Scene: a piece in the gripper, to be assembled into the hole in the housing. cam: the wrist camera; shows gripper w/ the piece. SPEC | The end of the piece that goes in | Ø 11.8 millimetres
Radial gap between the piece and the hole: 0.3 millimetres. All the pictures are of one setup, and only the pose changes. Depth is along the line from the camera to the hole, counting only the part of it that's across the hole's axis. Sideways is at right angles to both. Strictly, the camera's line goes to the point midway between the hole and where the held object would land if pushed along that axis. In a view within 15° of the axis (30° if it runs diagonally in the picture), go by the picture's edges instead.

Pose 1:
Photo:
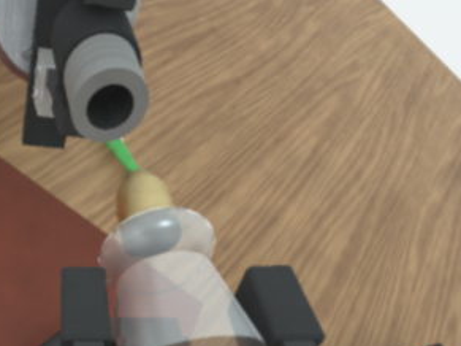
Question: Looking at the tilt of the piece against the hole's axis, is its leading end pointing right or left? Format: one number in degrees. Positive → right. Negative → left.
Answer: 1
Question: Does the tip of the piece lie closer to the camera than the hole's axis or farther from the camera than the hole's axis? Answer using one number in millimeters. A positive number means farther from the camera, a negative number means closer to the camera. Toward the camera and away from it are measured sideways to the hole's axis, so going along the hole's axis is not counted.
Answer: -1
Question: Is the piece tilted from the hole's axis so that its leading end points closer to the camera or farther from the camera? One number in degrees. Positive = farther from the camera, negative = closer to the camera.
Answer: -2

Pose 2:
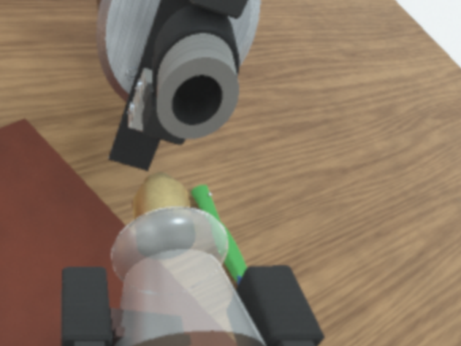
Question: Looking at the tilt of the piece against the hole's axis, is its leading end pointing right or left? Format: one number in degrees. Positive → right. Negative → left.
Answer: -7
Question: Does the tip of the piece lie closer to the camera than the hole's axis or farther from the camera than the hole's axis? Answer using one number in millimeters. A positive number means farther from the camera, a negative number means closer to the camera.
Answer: 2
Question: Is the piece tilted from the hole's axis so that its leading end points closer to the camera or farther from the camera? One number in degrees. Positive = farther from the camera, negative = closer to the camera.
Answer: -9

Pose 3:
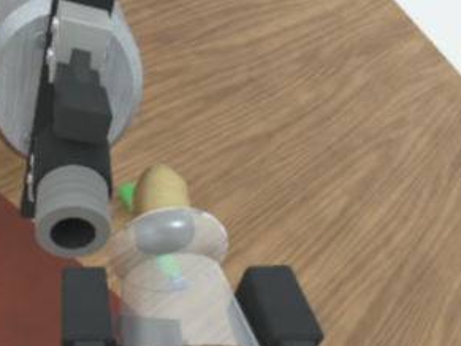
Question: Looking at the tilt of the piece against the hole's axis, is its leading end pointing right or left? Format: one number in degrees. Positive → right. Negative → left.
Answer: 0
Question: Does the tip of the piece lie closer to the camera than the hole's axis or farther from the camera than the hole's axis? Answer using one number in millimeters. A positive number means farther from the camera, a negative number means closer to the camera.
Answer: -18
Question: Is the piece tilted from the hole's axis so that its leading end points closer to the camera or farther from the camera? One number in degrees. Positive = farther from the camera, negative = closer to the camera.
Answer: -6

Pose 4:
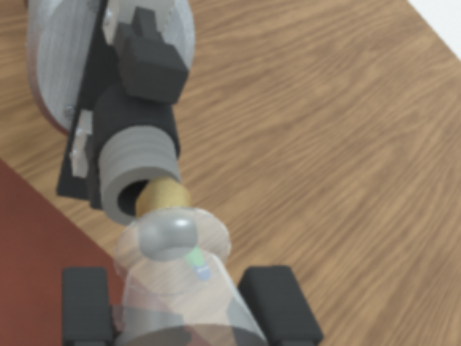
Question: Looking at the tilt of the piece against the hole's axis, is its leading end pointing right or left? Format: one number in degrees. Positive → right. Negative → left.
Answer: 1
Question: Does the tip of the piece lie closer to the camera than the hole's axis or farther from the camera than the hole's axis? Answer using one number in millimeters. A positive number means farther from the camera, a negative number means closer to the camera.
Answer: -8
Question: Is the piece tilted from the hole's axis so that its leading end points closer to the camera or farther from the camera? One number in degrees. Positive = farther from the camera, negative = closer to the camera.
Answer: 3

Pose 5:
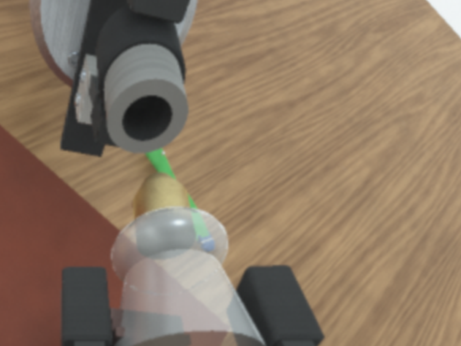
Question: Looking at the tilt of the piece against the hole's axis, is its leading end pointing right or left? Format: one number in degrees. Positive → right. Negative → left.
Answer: 0
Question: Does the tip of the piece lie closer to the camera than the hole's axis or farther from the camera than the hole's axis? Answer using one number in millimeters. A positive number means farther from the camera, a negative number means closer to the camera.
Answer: 0
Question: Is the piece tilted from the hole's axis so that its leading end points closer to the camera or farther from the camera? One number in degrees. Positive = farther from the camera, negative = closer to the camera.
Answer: 0

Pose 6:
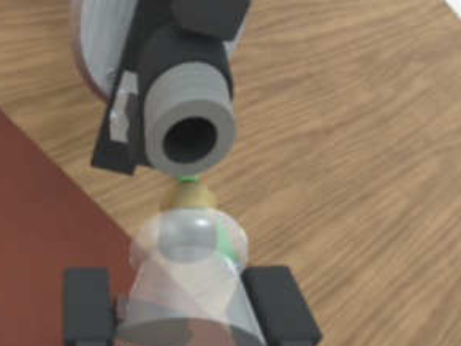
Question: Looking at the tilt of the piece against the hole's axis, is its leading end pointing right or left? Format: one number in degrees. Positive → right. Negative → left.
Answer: 5
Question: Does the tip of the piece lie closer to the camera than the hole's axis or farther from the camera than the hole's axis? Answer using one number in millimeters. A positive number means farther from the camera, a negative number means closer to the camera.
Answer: 4
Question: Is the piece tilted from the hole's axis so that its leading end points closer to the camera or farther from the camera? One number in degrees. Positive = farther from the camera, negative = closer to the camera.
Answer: 4

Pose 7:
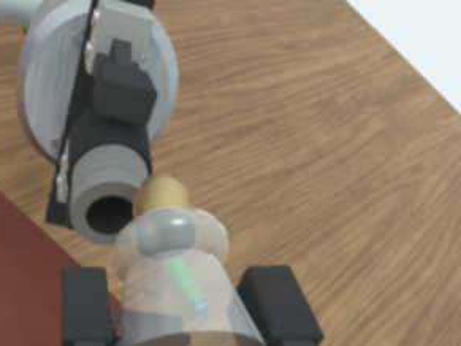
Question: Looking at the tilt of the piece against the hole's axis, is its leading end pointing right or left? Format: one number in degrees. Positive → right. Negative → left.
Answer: -1
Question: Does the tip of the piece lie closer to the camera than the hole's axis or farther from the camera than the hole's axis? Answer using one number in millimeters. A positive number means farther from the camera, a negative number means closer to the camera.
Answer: -9
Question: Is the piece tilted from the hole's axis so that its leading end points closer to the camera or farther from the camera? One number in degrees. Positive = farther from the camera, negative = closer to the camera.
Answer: -6

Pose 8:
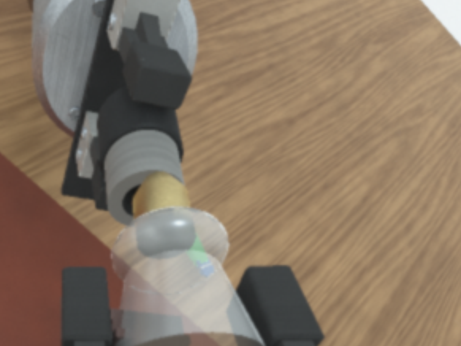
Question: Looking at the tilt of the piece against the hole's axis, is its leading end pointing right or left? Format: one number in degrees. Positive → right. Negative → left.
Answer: 0
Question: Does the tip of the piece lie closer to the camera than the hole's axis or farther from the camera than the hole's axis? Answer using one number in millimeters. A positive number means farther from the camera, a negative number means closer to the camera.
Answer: -13
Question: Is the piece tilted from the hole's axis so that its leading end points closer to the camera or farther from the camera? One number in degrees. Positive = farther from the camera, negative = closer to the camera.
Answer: 0
